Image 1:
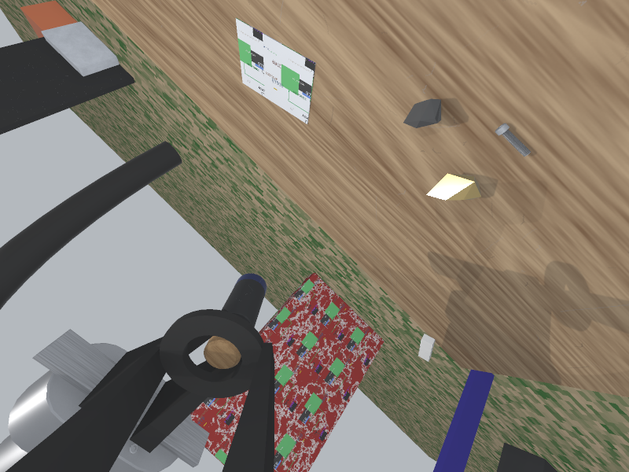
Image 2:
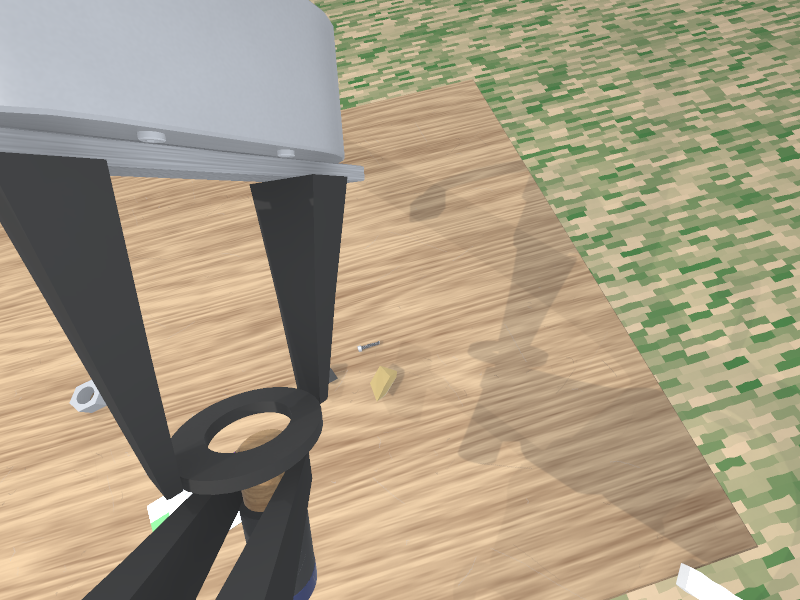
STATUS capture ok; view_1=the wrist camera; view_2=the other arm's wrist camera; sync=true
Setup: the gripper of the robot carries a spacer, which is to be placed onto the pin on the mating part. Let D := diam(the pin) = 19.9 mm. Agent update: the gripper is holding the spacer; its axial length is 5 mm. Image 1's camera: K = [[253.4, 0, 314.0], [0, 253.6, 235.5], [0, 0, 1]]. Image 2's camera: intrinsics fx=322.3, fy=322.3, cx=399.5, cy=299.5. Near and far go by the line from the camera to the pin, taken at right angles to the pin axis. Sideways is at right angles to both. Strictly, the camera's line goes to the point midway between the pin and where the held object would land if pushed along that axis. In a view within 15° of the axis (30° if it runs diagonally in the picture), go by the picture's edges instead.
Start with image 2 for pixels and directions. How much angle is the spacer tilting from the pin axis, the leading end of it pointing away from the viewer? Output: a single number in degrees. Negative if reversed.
-0.8
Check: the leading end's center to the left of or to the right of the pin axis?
left
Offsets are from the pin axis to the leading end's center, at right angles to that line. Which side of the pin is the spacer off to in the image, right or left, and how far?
Left, 3.3 mm
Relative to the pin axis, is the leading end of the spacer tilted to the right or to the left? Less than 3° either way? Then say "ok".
ok
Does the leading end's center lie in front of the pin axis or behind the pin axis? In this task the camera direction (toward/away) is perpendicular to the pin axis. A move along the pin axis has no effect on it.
behind
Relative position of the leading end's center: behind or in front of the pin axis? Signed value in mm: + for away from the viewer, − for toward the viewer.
+4.5
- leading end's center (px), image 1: (216, 351)
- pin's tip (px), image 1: (220, 357)
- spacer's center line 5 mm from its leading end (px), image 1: (212, 359)
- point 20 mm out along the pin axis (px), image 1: (206, 392)
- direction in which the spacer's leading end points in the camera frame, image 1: [0.00, -0.32, 0.95]
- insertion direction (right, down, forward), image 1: [-0.01, -0.34, 0.94]
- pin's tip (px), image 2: (263, 443)
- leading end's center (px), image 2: (252, 436)
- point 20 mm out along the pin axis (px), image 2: (255, 395)
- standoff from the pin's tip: 1.3 mm
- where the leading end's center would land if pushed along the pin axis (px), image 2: (252, 439)
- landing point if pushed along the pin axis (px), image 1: (217, 349)
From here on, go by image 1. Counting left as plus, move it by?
-3.5 mm
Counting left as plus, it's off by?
3.5 mm
